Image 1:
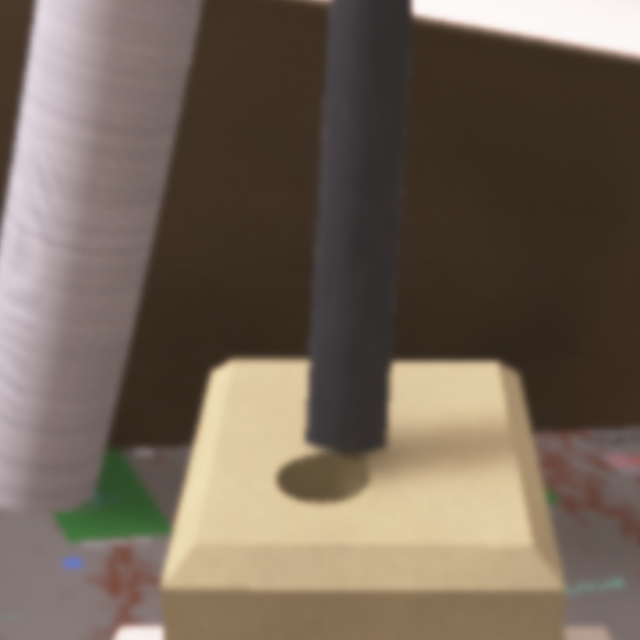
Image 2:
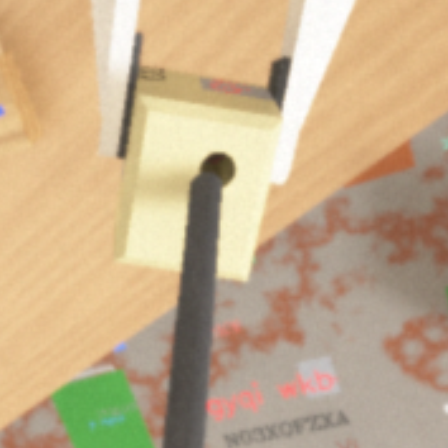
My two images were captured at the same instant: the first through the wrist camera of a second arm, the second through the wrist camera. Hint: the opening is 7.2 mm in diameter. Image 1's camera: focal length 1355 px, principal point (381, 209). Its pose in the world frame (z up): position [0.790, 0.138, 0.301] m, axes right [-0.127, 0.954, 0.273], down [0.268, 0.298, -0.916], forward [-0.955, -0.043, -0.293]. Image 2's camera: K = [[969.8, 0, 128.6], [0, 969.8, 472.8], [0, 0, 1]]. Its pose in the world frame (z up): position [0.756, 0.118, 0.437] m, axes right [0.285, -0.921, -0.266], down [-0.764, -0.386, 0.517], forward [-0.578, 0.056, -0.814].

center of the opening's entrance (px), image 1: (322, 478)
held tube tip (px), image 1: (345, 443)
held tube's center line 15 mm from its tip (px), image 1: (357, 249)
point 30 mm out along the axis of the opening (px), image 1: (320, 91)
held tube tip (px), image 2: (206, 186)
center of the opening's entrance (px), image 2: (217, 170)
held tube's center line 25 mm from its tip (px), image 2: (198, 270)
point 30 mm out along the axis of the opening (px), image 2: (231, 220)
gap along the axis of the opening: 1 mm
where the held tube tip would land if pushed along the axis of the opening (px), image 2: (205, 185)
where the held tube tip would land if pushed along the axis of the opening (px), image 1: (345, 456)
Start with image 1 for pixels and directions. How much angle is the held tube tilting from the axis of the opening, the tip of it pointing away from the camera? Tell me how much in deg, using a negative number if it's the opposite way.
-18.8
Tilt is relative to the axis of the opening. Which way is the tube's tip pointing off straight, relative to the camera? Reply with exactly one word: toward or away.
toward
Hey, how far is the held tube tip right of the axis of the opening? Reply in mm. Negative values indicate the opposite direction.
2
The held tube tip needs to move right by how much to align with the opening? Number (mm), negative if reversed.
-2
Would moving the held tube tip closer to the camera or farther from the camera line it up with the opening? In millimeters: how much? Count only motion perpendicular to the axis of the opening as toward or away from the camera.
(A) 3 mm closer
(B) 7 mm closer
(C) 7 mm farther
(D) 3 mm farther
A
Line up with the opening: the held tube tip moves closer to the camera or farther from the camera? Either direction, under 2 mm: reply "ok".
closer
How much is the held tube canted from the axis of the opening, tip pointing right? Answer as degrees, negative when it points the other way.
-3.6
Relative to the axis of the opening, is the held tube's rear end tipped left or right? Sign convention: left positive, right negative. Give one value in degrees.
-3.6
